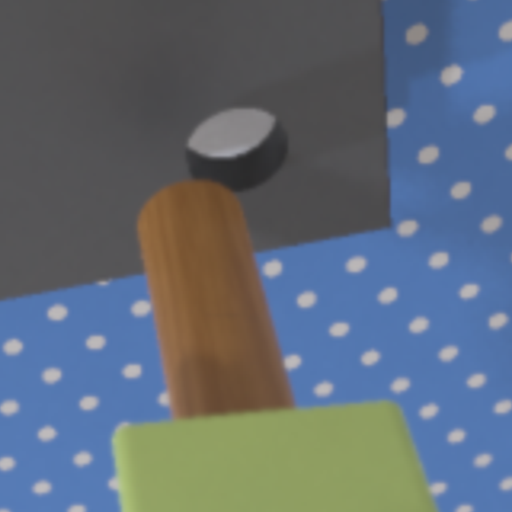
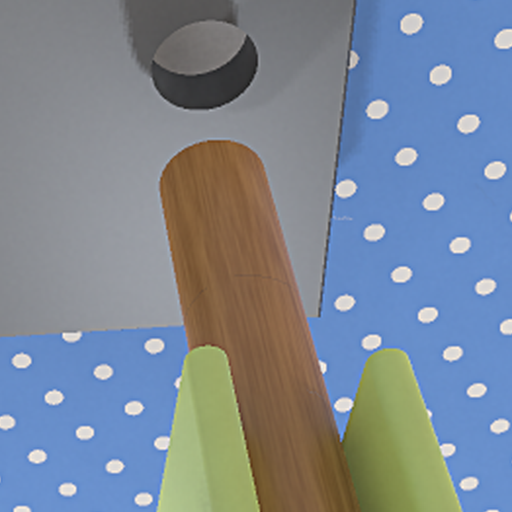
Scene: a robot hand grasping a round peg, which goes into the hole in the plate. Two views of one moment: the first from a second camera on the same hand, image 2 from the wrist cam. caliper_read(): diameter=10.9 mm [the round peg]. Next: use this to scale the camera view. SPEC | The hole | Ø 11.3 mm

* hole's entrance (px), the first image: (236, 151)
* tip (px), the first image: (190, 222)
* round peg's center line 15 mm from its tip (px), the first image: (211, 317)
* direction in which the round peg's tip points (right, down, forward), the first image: [0.00, -0.66, 0.75]
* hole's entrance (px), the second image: (204, 66)
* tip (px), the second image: (212, 182)
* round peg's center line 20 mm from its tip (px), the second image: (242, 314)
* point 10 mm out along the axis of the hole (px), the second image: (218, 121)
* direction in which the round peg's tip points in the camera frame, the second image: [0.00, -0.66, 0.75]
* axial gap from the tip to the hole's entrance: 11.4 mm
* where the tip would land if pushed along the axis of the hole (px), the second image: (197, 118)
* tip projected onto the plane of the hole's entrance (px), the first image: (175, 159)
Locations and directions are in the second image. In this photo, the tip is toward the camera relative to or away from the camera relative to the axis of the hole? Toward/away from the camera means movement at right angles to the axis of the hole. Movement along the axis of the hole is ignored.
away
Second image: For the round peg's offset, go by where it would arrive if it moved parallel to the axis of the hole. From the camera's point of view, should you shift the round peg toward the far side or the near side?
The near side
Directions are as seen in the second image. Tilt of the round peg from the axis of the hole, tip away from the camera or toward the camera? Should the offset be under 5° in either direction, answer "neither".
neither
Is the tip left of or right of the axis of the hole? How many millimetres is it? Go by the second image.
2.0 mm left
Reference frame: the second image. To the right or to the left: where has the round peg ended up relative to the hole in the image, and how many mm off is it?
To the left, 2.0 mm
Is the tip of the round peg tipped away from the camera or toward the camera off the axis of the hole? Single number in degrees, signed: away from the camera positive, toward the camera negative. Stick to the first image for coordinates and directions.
0
